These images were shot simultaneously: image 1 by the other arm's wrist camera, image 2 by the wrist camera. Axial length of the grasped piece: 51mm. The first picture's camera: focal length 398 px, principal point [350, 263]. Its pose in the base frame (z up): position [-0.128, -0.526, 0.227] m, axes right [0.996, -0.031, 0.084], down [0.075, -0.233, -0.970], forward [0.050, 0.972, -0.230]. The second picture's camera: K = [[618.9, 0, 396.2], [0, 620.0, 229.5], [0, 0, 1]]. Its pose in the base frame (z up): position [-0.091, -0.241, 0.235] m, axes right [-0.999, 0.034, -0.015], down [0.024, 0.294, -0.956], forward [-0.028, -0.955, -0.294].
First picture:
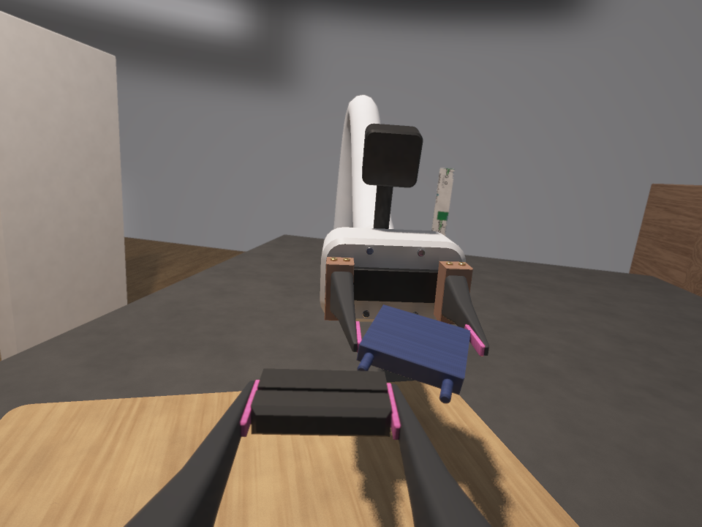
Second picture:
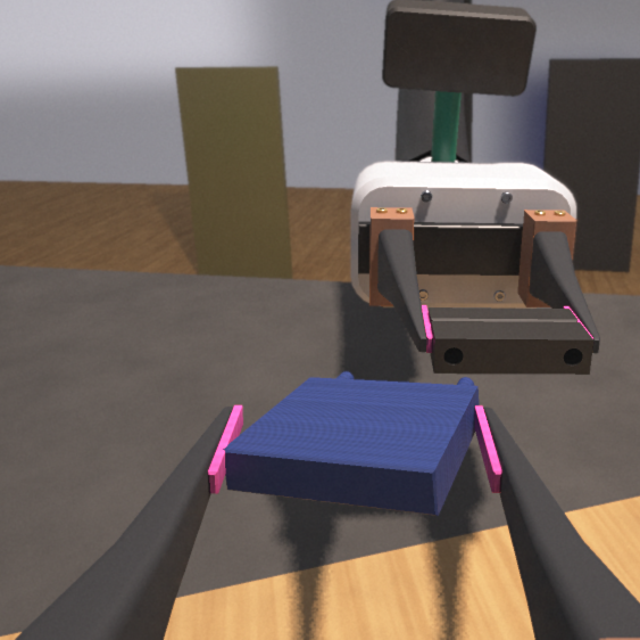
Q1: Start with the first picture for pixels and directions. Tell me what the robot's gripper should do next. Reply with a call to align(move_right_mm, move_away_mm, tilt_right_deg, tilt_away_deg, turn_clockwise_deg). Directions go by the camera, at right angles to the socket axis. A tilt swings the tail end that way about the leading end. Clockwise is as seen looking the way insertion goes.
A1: align(-29.2, -8.6, -21, 3, 7)
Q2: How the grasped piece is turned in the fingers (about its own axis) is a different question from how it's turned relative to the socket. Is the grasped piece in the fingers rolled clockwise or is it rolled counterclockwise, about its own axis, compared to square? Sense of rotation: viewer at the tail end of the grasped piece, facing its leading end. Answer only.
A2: counterclockwise
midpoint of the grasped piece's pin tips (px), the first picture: [402, 385]
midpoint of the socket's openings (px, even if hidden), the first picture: [324, 382]
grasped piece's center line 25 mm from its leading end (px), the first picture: [414, 351]
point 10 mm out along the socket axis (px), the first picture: [324, 368]
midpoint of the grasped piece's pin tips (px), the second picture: [405, 381]
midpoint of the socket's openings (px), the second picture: [513, 356]
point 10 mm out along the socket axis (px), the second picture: [521, 374]
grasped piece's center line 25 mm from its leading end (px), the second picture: [372, 421]
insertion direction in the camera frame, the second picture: [-0.03, -0.27, 0.96]
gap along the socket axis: 6 mm
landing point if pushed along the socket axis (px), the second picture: [404, 369]
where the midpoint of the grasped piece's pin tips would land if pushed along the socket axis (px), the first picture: [404, 394]
